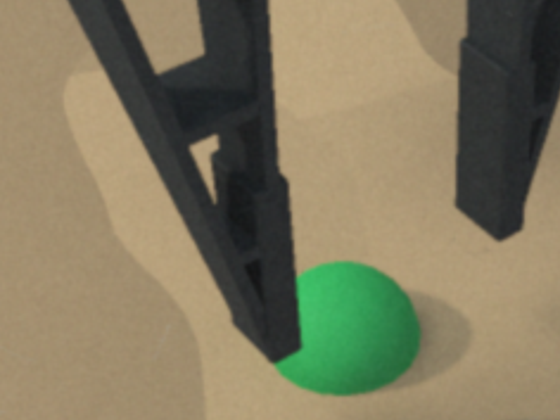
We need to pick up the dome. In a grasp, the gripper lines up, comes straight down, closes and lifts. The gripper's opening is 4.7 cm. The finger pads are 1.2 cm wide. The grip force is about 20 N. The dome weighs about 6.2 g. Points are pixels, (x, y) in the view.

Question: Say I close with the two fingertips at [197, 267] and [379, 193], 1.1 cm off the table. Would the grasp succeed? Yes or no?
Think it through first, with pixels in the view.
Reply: Way in: clear.
Between the pads: nothing. They close 0.8 cm to the side of it.
Answer: No
